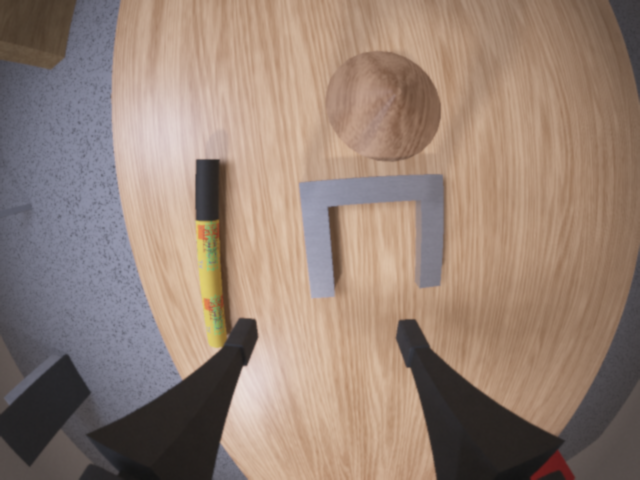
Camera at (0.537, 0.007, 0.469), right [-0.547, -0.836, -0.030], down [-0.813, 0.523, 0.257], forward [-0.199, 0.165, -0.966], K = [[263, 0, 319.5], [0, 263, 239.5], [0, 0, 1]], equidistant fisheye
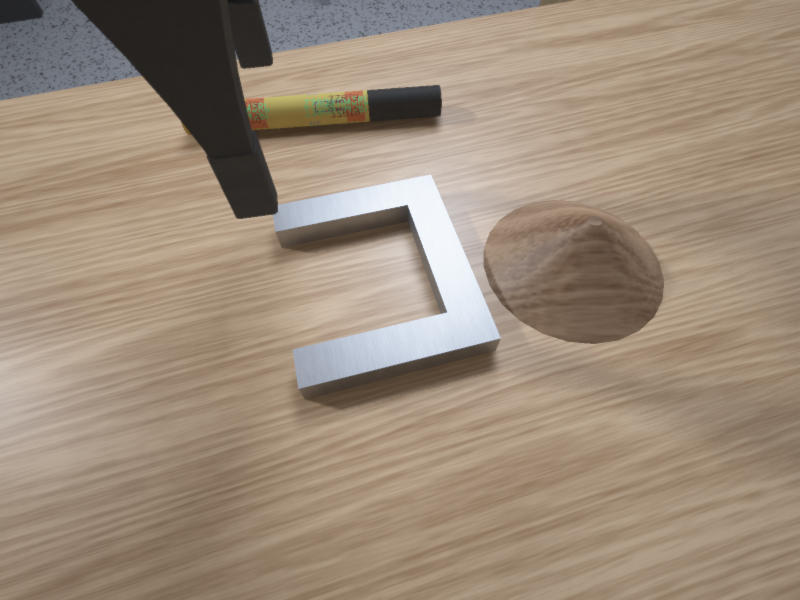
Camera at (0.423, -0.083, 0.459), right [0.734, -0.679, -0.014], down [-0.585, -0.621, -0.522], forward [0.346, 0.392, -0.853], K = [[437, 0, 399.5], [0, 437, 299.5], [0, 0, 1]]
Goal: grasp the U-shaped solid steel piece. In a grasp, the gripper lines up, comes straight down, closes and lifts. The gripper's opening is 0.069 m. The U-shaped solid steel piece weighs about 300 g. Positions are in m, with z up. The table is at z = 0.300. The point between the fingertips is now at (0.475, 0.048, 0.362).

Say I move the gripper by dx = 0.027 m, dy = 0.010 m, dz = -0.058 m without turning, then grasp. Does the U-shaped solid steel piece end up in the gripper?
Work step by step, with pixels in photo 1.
Open fingertips: (244, 257) and (345, 259)
Their height above the table: 0.004 m
Way in: clear.
The fingers overlap it by 0.008 m from their tips.
Width at the pads: 0.016 m
Once gripped, the pads press on it head-on.
Weight: about 300 g
Center of mass: (375, 223), 0.044 m horizontally from the middle of where it's gripped
The pads can hold that.
Answer: Yes.
